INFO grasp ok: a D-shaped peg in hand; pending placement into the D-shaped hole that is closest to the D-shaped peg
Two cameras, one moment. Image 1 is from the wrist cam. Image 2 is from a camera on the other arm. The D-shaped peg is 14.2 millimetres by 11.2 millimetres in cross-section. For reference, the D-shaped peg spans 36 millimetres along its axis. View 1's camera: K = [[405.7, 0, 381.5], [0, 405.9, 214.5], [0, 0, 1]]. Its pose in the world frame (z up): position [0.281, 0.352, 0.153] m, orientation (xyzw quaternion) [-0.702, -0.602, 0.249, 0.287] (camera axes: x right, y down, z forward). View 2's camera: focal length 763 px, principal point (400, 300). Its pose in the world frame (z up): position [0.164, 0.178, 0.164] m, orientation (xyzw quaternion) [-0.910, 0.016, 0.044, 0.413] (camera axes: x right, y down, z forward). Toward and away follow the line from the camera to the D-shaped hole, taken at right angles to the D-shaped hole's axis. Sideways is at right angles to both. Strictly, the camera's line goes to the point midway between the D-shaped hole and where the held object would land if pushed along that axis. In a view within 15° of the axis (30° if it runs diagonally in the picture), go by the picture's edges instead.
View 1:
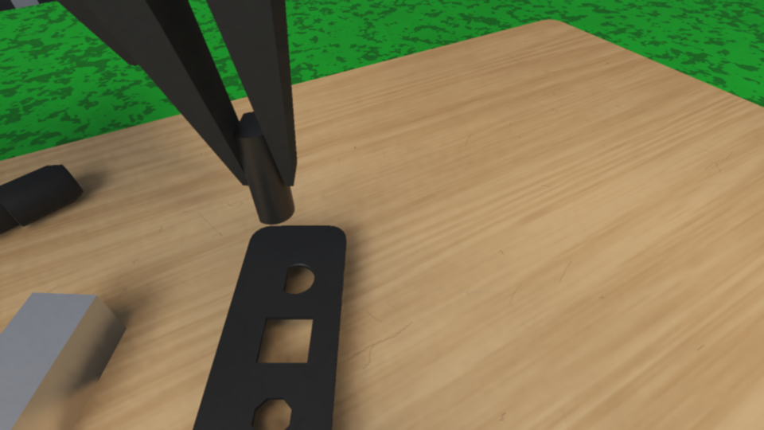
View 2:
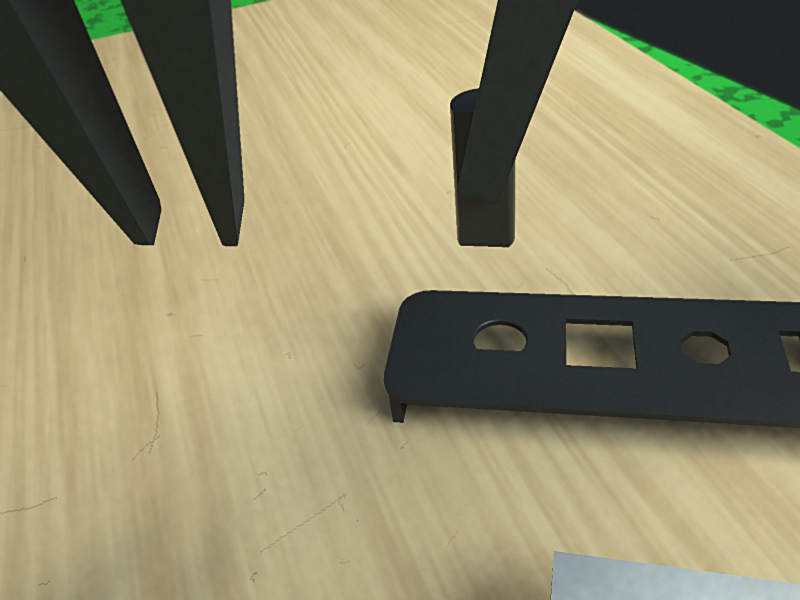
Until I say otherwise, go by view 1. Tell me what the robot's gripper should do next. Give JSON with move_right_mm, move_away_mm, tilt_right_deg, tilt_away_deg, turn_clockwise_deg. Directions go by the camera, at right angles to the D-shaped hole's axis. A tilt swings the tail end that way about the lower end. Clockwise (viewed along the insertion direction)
{"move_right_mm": 1.2, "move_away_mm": -3.7, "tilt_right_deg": 0, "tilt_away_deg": 0, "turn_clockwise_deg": -1}
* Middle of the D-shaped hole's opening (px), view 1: (296, 278)
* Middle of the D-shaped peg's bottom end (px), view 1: (274, 210)
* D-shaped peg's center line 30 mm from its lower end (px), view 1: (256, 140)
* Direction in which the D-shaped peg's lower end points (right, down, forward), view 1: [0.00, 0.70, 0.71]
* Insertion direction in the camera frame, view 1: [0.00, 0.70, 0.71]
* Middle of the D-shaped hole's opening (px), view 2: (499, 338)
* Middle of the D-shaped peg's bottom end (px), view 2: (485, 236)
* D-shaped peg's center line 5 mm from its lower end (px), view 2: (485, 219)
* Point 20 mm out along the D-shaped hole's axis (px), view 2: (499, 283)
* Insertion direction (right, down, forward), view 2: [0.09, 0.75, 0.66]
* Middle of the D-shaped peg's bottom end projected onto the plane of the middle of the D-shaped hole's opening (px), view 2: (488, 343)
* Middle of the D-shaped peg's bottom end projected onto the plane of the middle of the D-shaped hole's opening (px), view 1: (291, 272)

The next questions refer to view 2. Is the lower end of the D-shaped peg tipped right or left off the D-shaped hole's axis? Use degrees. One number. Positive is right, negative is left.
0.0
